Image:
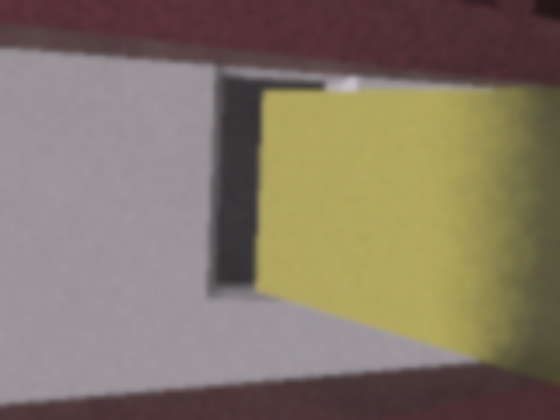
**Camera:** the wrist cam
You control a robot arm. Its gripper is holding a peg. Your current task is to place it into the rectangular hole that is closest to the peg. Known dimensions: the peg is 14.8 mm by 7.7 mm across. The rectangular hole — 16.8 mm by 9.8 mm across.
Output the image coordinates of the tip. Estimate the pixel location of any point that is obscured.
x=307, y=192
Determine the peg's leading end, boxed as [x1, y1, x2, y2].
[264, 103, 349, 280]
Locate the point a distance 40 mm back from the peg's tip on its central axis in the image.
x=494, y=218
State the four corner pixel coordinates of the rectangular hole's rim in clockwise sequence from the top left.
x=225, y=74, x=346, y=81, x=338, y=290, x=217, y=288
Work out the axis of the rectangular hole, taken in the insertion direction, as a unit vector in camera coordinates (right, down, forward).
[-0.43, -0.06, 0.90]
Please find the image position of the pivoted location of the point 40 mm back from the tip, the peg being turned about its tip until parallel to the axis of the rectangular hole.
x=494, y=217
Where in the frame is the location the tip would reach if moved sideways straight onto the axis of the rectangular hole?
x=320, y=189
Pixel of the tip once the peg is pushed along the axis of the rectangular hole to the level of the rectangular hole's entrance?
x=270, y=187
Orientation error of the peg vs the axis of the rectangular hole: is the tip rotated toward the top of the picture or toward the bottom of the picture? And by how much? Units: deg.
Up, 0.1 deg
